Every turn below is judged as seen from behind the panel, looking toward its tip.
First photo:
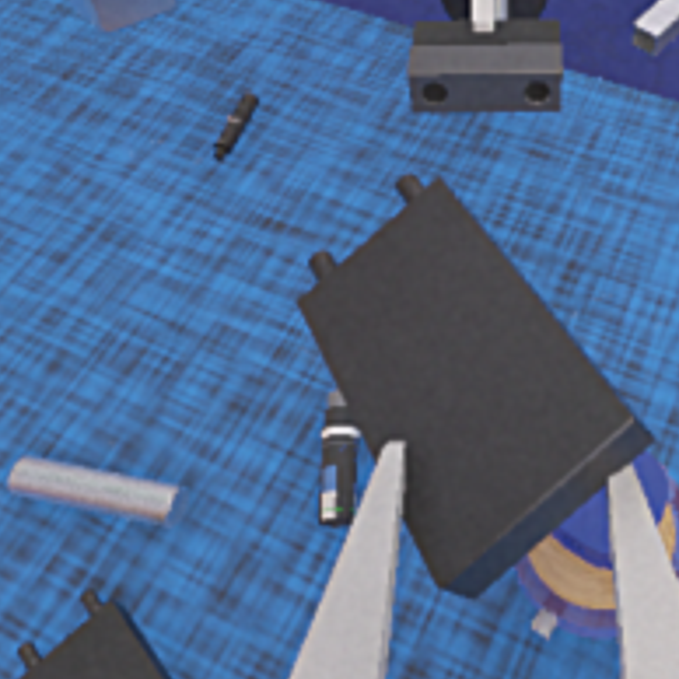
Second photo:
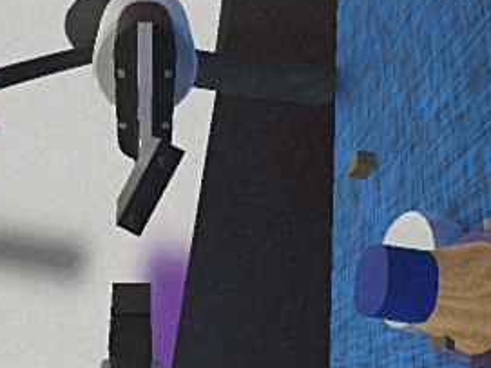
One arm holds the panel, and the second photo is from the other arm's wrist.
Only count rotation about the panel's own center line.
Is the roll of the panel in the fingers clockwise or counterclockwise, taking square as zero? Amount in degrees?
Counterclockwise, 29°

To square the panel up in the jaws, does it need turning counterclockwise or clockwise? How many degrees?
Clockwise, 29°
